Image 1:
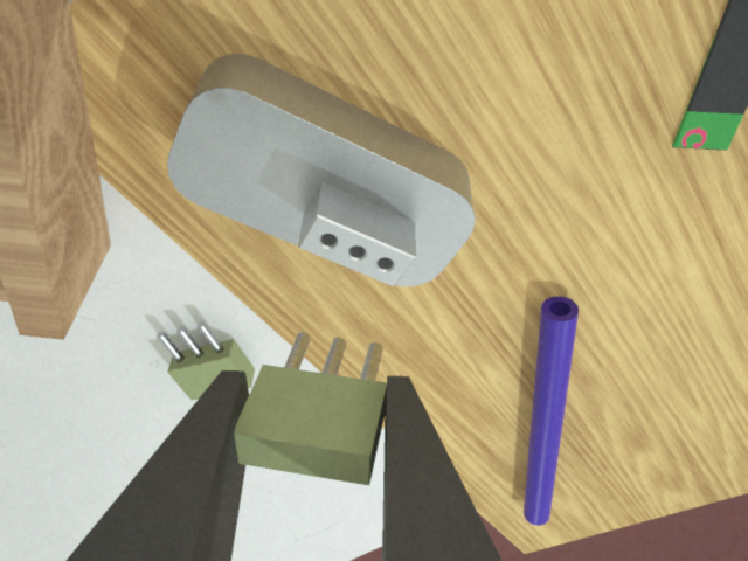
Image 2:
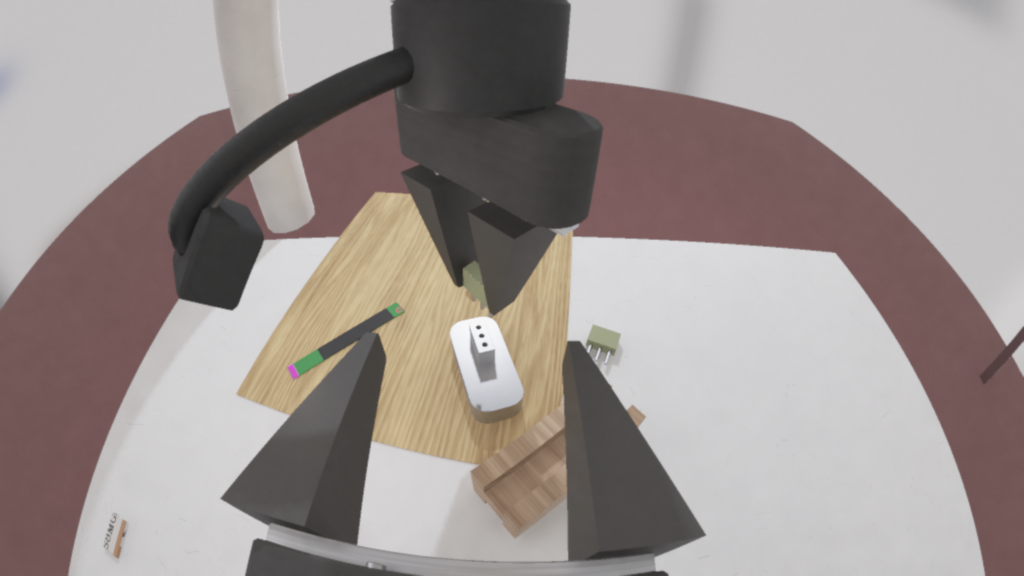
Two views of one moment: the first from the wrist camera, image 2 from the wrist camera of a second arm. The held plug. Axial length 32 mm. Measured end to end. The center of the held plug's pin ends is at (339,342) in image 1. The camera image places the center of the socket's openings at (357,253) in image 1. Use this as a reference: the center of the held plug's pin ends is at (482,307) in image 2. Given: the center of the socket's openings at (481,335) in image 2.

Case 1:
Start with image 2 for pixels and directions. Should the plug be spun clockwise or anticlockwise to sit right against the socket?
clockwise

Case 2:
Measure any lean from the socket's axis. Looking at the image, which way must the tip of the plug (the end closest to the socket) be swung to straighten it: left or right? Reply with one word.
right

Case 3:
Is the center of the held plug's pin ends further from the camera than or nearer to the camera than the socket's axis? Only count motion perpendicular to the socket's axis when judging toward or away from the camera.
Nearer

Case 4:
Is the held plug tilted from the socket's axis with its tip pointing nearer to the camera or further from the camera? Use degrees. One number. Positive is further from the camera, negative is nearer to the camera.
10

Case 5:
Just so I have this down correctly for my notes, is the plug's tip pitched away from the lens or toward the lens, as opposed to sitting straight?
Away
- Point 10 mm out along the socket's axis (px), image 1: (355,279)
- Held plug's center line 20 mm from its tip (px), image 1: (317,411)
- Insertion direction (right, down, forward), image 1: [0.03, -0.67, 0.74]
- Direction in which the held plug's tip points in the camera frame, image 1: [0.17, -0.59, 0.79]
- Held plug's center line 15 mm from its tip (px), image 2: (482,294)
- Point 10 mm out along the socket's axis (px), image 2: (481,326)
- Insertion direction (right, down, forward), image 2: [-0.02, 0.72, 0.70]
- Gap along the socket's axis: 31.4 mm
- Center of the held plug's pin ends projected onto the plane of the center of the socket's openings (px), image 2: (483,338)
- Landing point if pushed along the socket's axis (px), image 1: (347,250)
